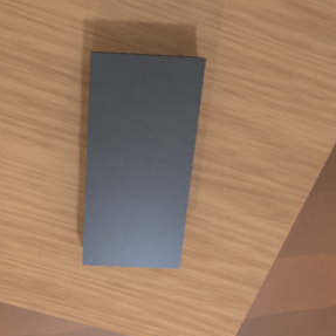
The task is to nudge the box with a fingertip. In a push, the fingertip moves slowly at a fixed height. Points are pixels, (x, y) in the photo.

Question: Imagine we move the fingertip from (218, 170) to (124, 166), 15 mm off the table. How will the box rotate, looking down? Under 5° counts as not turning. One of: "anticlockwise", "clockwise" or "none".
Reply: none
